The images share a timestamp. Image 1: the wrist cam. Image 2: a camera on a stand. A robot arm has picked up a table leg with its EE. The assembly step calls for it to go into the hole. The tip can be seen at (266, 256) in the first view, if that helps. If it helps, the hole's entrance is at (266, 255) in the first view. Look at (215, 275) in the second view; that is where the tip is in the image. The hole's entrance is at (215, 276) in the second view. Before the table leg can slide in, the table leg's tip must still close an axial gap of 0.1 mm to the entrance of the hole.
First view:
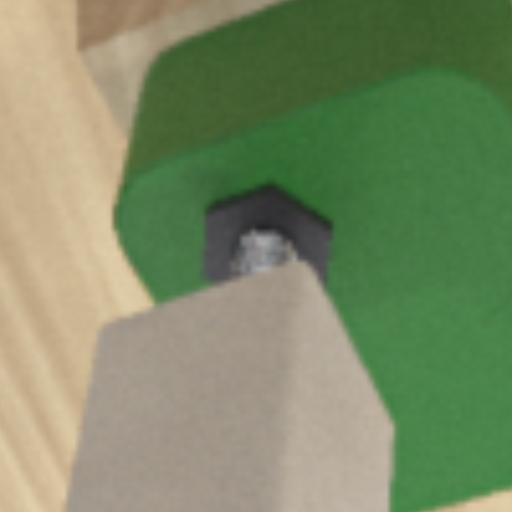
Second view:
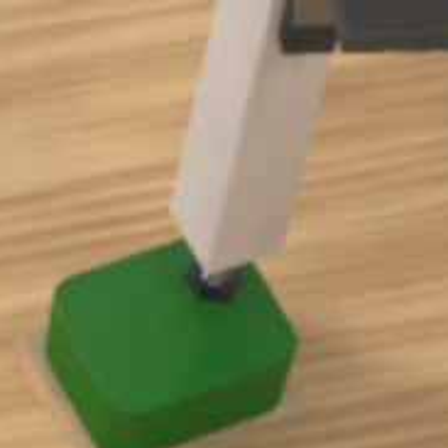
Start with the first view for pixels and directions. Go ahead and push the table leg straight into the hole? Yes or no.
Yes. It's lined up and straight, so slide it straight in.
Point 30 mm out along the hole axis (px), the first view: (239, 471)
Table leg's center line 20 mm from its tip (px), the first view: (248, 394)
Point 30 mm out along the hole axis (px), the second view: (233, 197)
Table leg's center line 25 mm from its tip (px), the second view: (230, 210)
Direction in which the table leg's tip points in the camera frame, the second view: [-0.17, 0.47, 0.86]
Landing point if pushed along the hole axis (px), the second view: (215, 276)
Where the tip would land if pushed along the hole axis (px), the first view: (266, 255)
